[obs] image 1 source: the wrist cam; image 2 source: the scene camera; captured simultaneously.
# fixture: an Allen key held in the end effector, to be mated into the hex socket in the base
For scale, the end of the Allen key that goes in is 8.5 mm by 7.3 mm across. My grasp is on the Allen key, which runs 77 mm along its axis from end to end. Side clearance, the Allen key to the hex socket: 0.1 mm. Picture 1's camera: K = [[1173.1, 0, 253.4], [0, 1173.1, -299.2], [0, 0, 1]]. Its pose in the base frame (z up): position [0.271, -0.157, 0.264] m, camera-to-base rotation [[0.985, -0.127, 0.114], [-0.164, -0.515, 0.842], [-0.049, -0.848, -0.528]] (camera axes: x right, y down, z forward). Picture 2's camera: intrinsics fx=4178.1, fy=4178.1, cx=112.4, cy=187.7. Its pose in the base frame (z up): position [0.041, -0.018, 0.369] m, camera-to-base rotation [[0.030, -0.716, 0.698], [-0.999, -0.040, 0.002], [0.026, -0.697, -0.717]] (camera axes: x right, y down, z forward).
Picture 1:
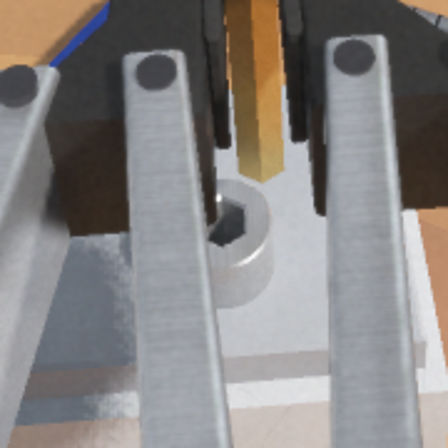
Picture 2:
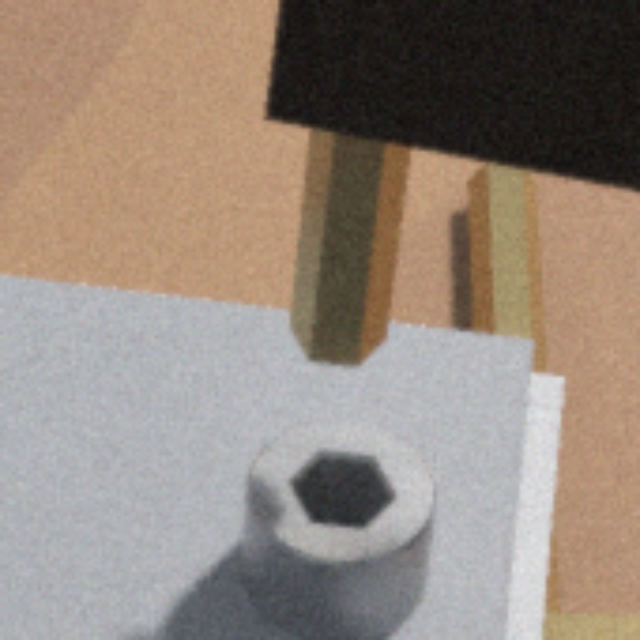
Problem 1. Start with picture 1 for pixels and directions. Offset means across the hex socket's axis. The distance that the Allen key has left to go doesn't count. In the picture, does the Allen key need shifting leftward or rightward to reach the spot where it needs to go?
It needs shifting leftward.

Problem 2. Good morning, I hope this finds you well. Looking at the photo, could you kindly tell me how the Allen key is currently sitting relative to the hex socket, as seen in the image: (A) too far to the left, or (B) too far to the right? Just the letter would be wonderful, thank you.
B

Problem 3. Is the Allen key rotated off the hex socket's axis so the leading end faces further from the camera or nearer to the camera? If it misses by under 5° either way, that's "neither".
neither

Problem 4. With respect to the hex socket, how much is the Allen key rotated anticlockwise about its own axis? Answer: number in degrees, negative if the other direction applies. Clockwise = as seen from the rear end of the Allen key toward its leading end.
0.0

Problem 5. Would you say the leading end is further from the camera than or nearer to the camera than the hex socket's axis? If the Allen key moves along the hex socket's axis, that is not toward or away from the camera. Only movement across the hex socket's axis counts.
further

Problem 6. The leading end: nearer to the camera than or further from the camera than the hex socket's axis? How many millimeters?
1.7 mm further

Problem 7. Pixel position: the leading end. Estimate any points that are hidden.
(260, 162)

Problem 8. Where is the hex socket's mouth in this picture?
(221, 220)

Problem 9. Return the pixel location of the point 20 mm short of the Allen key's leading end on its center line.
(255, 79)

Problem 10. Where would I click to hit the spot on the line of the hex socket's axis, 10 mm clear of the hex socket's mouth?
(217, 182)

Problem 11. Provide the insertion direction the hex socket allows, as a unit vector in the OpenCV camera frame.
[0.05, 0.85, 0.53]

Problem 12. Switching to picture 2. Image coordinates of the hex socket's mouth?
(341, 489)

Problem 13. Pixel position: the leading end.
(337, 337)

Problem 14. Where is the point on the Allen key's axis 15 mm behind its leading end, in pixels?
(351, 217)

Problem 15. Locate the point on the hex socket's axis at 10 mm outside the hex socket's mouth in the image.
(349, 413)

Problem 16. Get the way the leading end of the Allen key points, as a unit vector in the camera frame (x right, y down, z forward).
[-0.04, 0.70, 0.71]

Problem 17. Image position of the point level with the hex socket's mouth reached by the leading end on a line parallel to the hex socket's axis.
(328, 425)

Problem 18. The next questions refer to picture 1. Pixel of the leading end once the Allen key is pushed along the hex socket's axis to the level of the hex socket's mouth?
(264, 207)
